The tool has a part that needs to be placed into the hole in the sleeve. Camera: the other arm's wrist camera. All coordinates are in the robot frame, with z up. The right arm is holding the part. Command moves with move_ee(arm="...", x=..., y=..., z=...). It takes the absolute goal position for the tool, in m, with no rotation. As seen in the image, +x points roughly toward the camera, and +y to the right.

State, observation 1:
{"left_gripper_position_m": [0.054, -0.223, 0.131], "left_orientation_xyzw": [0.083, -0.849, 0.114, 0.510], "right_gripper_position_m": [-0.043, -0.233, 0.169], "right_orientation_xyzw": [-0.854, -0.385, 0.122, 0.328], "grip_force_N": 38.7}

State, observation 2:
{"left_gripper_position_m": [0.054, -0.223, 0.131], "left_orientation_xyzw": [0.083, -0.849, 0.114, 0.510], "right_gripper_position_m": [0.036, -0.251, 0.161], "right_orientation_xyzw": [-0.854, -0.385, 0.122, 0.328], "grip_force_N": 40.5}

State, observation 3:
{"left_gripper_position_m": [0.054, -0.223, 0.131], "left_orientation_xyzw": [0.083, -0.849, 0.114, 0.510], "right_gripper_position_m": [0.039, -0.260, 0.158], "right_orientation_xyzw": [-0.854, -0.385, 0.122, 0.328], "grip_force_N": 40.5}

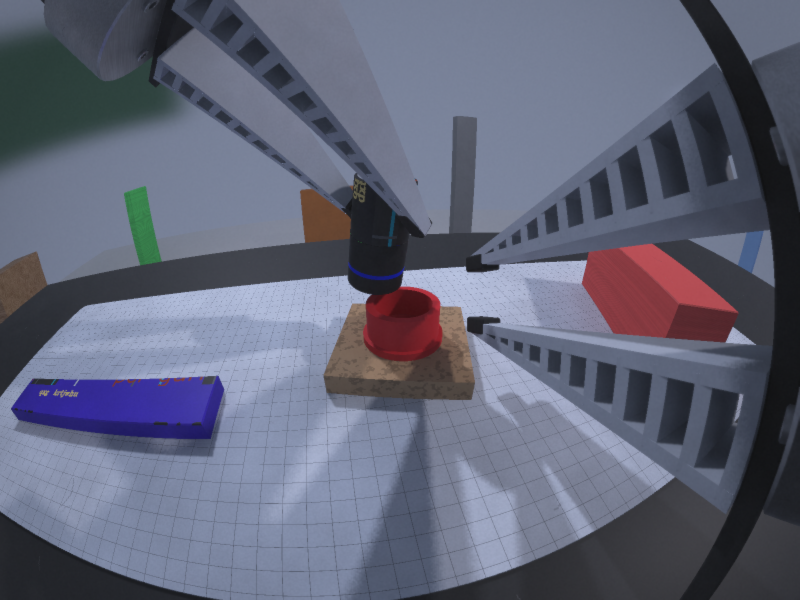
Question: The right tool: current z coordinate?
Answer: 0.158 m

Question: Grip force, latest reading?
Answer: 40.5 N

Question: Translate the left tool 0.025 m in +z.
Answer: move_ee(arm="left", x=0.054, y=-0.223, z=0.156)

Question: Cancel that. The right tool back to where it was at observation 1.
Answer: move_ee(arm="right", x=-0.043, y=-0.233, z=0.169)
